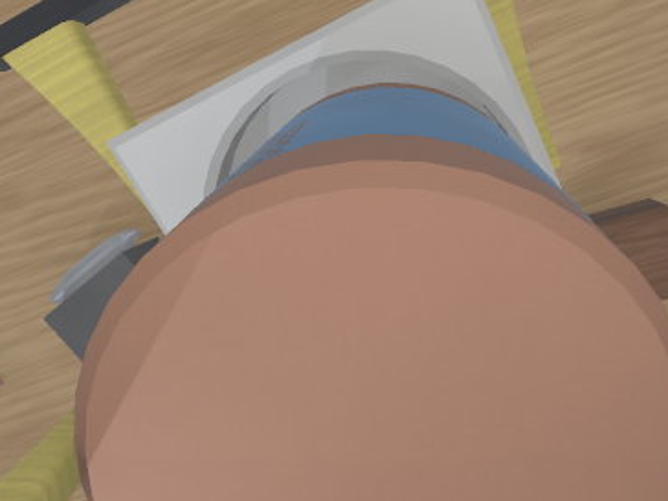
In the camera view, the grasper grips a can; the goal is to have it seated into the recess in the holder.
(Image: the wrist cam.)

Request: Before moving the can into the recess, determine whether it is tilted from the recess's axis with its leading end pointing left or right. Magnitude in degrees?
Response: right, 1°

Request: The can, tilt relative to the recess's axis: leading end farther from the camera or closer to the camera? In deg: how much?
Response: 0°

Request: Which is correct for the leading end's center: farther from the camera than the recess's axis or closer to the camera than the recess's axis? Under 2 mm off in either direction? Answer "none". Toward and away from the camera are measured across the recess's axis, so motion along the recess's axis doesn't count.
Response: none

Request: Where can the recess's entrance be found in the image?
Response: (373, 228)

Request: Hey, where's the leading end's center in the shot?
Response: (391, 235)

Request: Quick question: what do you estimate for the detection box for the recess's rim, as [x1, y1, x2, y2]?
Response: [212, 60, 533, 370]

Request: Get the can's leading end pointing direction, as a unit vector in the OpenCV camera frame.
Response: [0.00, -0.35, 0.94]

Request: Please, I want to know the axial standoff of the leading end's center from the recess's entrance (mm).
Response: 3.4 mm

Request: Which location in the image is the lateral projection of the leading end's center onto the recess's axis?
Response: (372, 232)

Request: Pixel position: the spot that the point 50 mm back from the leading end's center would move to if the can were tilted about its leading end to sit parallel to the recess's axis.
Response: (392, 333)

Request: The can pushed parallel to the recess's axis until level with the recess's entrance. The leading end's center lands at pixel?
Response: (391, 230)
